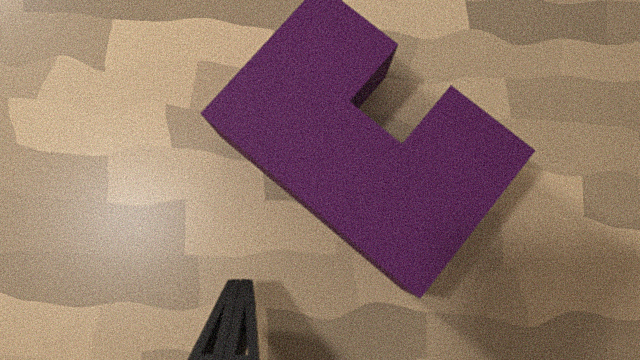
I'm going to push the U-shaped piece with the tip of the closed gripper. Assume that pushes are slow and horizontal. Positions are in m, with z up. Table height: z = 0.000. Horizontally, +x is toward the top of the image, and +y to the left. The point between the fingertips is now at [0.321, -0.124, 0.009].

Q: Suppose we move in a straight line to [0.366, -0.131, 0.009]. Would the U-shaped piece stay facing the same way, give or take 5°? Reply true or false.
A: false

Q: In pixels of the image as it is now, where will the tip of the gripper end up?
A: [269, 133]
